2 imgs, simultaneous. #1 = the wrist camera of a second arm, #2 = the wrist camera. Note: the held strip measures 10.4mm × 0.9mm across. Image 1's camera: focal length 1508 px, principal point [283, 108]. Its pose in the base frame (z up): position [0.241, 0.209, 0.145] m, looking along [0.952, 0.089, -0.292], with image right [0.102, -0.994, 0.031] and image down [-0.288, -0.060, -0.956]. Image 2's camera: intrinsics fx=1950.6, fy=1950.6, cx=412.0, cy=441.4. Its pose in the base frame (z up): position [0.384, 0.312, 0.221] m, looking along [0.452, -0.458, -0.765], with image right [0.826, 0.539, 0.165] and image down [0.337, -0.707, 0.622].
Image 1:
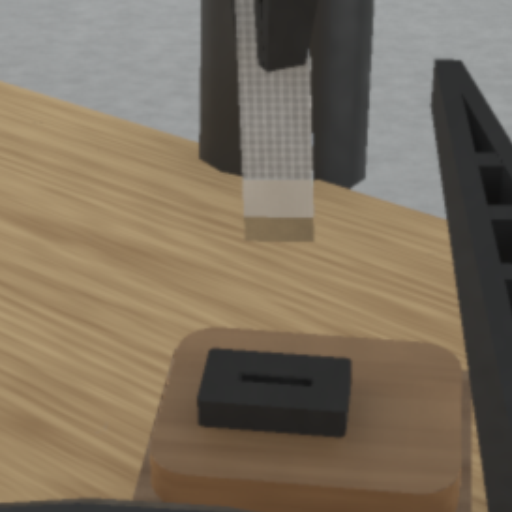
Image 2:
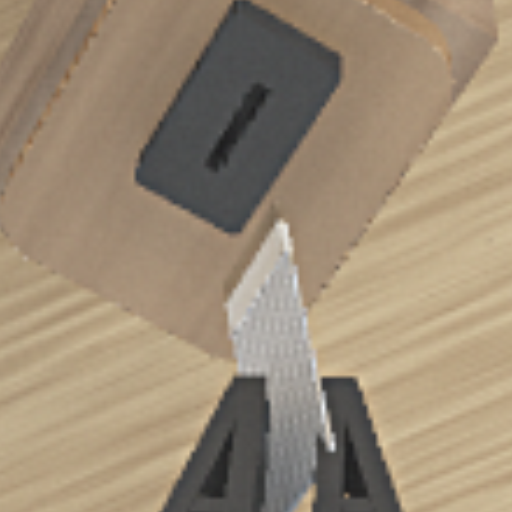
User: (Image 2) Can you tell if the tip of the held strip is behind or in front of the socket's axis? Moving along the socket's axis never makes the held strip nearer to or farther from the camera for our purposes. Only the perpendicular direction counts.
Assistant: Behind

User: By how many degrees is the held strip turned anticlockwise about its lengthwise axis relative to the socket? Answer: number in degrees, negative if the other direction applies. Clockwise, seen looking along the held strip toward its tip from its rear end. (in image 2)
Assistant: +1

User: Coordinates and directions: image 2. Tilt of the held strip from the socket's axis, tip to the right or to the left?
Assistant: Left

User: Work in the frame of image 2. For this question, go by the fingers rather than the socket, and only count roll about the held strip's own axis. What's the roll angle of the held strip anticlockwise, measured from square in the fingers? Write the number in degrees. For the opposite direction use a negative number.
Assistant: -31

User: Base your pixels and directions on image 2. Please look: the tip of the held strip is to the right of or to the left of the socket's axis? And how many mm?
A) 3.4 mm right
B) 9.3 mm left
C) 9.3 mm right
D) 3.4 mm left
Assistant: A

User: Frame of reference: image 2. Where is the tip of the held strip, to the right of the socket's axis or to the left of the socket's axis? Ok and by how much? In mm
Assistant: 3.4 mm right
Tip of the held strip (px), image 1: [279, 240]
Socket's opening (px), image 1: [275, 378]
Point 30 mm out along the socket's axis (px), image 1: [277, 214]
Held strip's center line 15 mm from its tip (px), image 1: [276, 147]
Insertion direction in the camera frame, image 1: [-0.01, 0.89, 0.47]
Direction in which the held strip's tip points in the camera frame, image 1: [0.03, 0.94, 0.33]
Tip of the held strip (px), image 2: [252, 244]
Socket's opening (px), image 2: [236, 128]
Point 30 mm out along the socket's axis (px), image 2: [214, 259]
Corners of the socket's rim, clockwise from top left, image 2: [255, 83], [269, 91], [217, 173], [203, 165]
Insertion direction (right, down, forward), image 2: [-0.01, -0.55, 0.84]
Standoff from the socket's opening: 23.2 mm
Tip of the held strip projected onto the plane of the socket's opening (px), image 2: [265, 145]
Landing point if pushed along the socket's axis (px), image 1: [278, 364]

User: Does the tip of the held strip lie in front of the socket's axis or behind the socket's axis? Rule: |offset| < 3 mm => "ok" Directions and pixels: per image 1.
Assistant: Behind

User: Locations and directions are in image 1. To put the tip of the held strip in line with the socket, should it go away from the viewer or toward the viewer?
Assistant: Toward
